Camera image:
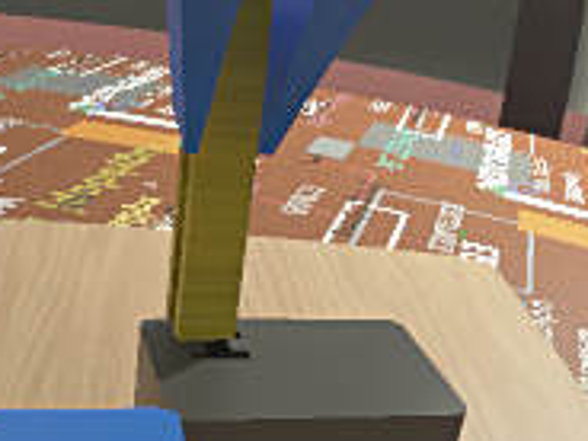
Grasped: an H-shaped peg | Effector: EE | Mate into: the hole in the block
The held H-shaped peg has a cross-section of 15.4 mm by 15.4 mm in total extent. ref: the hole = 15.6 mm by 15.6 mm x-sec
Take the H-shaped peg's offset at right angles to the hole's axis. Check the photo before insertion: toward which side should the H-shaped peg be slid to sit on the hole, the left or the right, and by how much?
The right, 5 mm
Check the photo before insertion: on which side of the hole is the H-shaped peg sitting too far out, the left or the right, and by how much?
The left, 5 mm
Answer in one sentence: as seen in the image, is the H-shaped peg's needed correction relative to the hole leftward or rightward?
Its needed correction is rightward.
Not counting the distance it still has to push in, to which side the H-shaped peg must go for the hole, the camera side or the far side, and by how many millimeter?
To the camera side, 6 mm.
